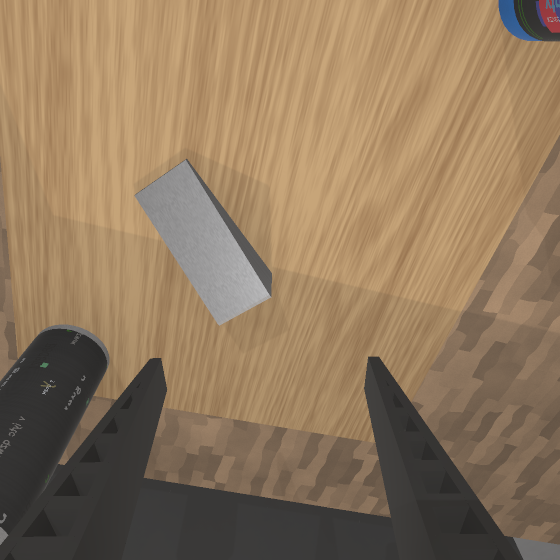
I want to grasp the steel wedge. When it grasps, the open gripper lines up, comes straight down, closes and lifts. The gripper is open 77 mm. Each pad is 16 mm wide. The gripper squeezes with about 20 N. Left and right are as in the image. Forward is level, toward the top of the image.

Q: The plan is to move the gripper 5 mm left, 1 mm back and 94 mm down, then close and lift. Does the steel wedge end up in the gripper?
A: No

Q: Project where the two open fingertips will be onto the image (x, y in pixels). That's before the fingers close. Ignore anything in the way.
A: (194, 262) and (328, 261)

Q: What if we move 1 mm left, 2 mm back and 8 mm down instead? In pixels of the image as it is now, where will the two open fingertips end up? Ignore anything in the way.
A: (166, 363) and (358, 362)

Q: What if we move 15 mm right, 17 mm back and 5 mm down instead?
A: (208, 397) and (395, 396)

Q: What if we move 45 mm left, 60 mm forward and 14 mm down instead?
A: (17, 213) and (244, 211)

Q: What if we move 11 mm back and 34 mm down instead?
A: (185, 341) and (350, 340)

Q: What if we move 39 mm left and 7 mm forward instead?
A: (58, 361) and (264, 359)

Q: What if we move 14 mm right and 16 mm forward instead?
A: (197, 341) and (409, 340)

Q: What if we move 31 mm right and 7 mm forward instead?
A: (245, 360) and (451, 358)

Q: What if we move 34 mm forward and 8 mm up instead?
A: (143, 312) and (381, 310)
